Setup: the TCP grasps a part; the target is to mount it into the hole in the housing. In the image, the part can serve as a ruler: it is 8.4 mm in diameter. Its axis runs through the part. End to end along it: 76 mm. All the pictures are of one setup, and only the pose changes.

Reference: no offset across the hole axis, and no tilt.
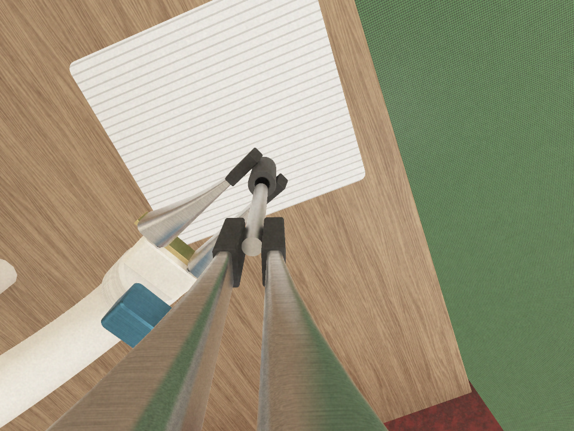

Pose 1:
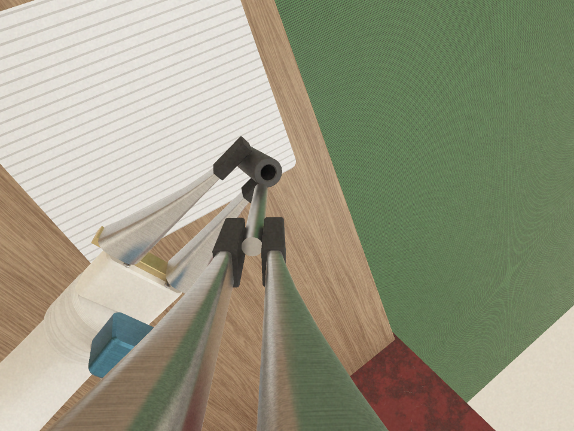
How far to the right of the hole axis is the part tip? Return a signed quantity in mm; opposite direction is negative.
-5.7
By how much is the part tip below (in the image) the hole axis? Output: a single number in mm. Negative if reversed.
9.7
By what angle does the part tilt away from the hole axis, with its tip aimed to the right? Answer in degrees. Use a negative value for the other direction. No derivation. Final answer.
21
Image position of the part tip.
(261, 189)
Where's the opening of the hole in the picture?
(268, 172)
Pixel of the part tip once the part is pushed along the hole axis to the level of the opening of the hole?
(260, 189)
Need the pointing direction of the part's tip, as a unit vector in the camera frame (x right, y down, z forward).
[-0.03, -0.37, 0.93]
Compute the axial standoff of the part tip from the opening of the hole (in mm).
1.7

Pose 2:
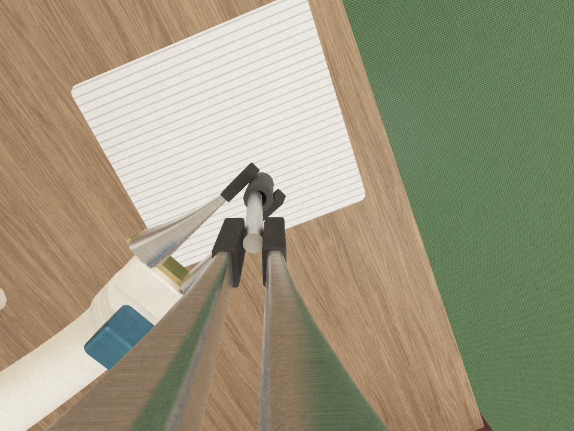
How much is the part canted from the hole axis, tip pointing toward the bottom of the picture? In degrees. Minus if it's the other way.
0
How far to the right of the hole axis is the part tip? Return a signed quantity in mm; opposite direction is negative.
-1.9
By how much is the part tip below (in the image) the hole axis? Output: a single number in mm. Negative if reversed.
-1.2
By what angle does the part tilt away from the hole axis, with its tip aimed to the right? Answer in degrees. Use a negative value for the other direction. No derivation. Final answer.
-3
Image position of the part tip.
(255, 197)
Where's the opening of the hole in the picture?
(258, 198)
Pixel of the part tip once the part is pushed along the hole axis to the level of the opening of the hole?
(255, 197)
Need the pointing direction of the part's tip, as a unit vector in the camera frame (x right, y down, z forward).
[-0.09, -0.29, 0.95]
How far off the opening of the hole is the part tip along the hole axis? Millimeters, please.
Hard to tell from nearly end-on: roughly 0 to 14 mm. A look from the side would help.
